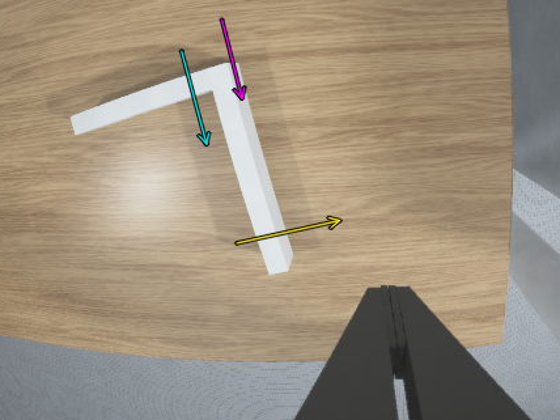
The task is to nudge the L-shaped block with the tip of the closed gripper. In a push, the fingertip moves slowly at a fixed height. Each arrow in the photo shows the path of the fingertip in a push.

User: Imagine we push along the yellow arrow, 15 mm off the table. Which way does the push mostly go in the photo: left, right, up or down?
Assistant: right

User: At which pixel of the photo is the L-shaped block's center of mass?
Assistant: (202, 138)

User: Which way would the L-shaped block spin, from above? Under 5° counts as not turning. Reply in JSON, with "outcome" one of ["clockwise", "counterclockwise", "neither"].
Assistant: {"outcome": "counterclockwise"}
